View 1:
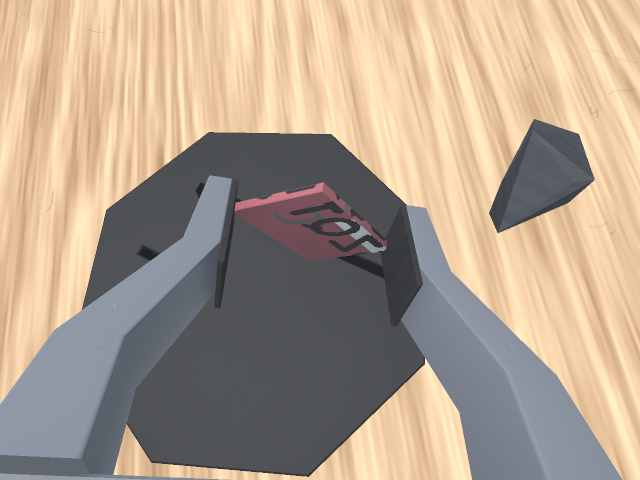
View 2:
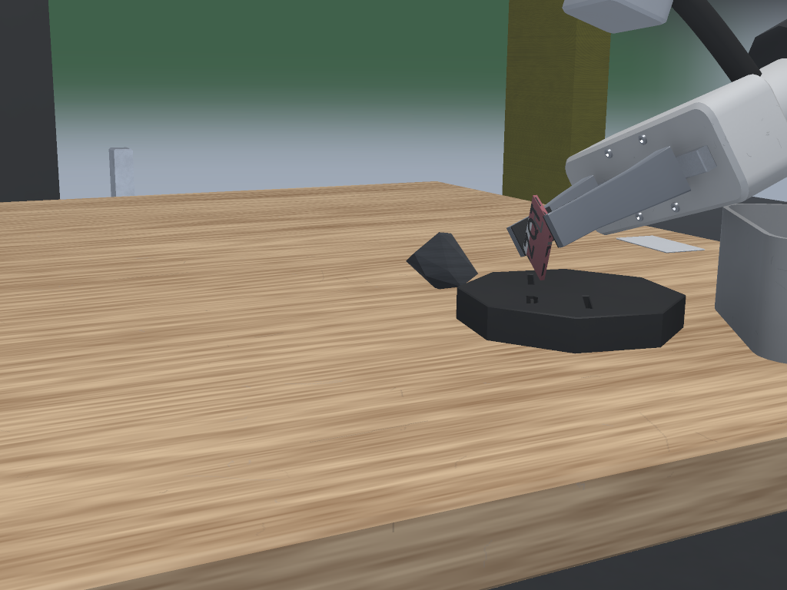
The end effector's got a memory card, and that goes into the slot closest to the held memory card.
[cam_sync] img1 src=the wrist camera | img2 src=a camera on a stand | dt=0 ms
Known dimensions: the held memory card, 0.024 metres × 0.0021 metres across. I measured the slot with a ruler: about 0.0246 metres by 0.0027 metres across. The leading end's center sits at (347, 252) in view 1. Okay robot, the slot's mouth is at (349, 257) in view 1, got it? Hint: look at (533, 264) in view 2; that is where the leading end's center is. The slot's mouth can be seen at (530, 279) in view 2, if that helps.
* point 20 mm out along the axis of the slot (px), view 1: (348, 232)
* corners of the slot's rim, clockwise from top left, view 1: (312, 235), (392, 271), (388, 279), (308, 243)
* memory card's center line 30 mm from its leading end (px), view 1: (279, 201)
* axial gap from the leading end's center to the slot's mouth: 7.3 mm
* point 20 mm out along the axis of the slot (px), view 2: (532, 237)
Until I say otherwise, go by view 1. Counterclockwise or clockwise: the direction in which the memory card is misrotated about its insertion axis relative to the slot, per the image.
counterclockwise
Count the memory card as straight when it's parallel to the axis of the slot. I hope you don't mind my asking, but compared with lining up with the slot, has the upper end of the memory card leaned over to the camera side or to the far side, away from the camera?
Far side
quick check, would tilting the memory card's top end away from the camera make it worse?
yes
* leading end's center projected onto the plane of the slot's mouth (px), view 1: (348, 260)
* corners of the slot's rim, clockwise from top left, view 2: (527, 273), (533, 274), (533, 284), (528, 284)
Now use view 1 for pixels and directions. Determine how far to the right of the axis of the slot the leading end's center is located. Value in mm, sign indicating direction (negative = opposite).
-0.5
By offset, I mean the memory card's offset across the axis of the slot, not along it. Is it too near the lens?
Yes
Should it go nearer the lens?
No
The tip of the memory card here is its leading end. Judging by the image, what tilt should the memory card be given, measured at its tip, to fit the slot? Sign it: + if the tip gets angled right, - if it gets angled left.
-28°
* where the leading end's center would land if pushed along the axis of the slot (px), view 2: (532, 279)
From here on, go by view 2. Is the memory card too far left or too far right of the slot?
right
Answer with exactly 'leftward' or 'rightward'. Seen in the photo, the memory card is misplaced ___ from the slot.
rightward
